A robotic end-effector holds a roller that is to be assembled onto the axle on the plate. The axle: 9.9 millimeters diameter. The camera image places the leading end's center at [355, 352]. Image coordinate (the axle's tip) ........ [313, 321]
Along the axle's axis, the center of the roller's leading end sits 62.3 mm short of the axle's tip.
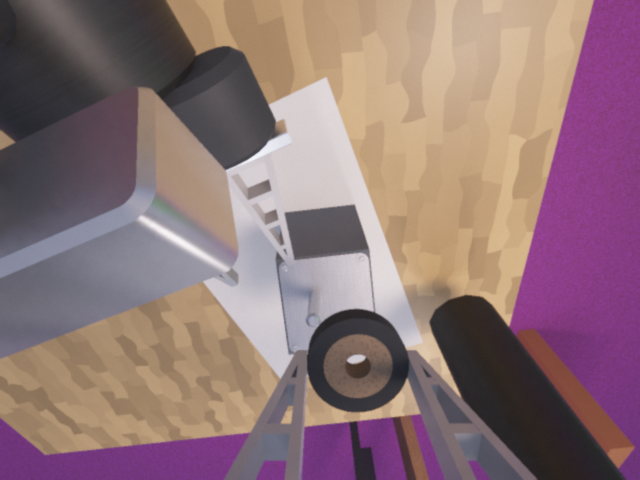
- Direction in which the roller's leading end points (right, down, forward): [0.00, -0.16, 0.99]
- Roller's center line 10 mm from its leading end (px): [357, 365]
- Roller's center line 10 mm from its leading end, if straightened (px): [357, 365]
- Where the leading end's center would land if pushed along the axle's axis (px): [345, 303]
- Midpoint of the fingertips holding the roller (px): [356, 359]

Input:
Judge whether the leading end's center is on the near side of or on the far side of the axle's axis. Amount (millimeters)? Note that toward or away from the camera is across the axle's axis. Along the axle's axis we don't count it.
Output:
Near side, 11 mm
